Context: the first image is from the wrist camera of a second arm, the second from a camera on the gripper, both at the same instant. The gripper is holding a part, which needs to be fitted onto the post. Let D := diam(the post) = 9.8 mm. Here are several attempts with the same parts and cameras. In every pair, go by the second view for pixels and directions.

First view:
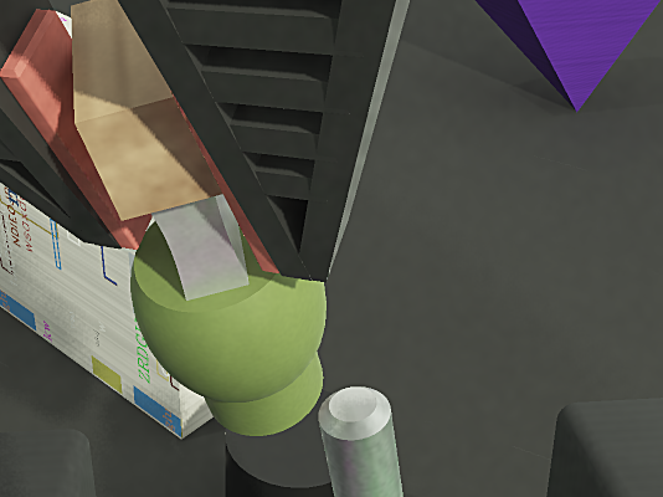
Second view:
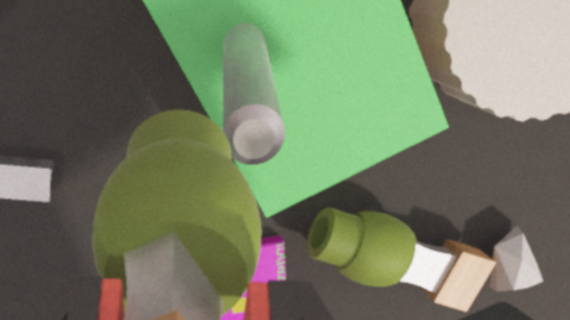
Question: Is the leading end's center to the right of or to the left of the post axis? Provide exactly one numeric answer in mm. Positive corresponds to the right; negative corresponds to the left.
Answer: -12
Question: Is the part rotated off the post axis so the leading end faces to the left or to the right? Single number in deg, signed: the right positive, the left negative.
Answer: -2
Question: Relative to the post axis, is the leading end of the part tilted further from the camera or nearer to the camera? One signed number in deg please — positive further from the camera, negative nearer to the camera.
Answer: -12
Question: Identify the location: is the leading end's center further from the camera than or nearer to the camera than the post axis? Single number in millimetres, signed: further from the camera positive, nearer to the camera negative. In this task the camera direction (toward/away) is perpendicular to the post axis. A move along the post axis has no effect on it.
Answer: 2
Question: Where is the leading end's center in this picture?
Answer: (179, 156)
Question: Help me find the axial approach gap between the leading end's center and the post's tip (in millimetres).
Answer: 3

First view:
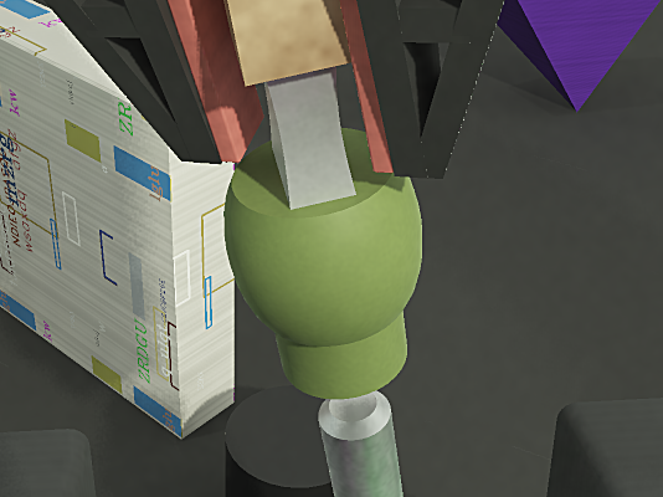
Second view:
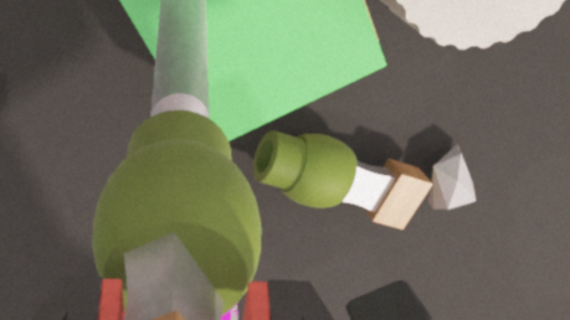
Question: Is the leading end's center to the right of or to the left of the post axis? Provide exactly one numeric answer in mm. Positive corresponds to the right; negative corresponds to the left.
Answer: 0
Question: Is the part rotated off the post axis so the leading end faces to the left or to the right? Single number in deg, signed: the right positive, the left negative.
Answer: 0
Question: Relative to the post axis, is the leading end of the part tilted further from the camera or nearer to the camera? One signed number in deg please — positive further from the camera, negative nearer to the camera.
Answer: 0
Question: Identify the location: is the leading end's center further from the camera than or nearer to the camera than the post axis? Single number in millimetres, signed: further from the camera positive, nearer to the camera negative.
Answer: 0
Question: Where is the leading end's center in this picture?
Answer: (179, 156)
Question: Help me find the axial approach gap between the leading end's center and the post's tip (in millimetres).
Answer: 9
